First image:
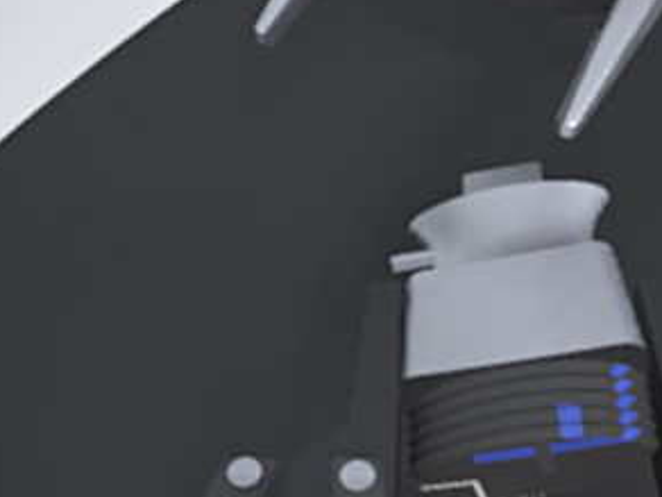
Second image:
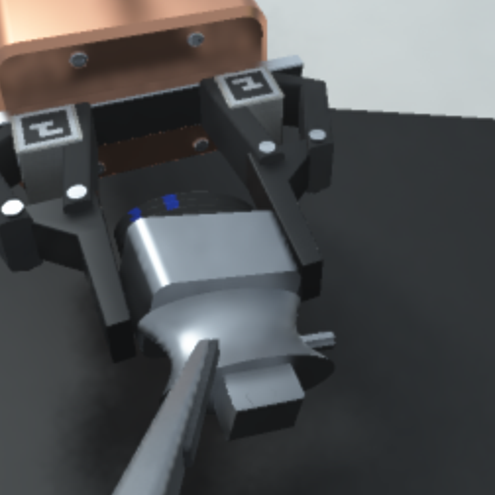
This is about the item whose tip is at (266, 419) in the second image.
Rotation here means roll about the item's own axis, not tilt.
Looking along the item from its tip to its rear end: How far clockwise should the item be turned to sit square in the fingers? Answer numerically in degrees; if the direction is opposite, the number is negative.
-15

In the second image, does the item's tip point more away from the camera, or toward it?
Toward
